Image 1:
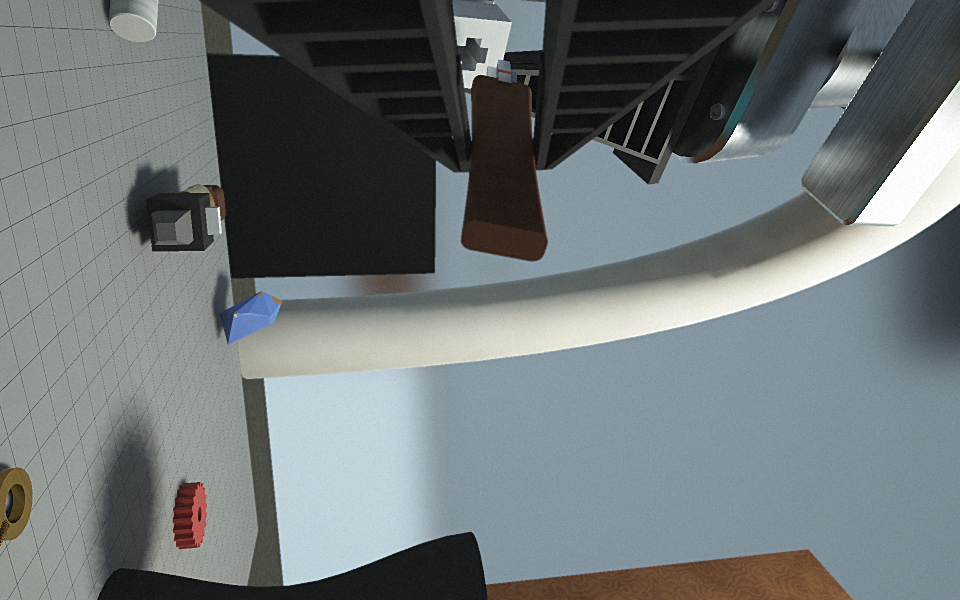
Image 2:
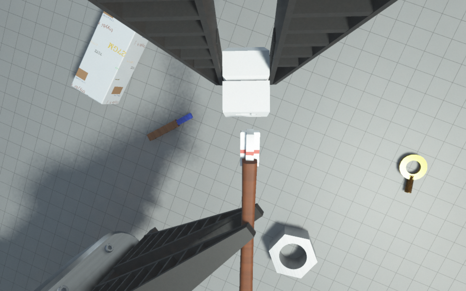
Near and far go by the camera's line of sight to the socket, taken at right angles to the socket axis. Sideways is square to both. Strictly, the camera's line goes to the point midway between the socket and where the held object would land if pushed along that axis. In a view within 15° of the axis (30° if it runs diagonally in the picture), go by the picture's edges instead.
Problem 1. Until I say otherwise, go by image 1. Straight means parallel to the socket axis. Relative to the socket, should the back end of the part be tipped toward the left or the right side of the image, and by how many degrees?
Toward the right side, 12 degrees
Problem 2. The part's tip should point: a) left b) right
a
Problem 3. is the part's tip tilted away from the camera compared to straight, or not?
yes
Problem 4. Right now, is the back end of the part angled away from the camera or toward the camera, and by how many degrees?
Toward the camera, 15 degrees
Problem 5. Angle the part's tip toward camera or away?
toward
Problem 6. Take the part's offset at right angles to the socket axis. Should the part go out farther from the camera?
No
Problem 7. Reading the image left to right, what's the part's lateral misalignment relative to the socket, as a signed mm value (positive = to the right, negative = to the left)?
+3 mm
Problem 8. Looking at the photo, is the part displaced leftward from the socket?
No
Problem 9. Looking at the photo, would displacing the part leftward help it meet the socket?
Yes
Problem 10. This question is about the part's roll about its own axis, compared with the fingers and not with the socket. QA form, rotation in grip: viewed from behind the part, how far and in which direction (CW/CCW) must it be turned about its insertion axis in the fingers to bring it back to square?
15° CCW
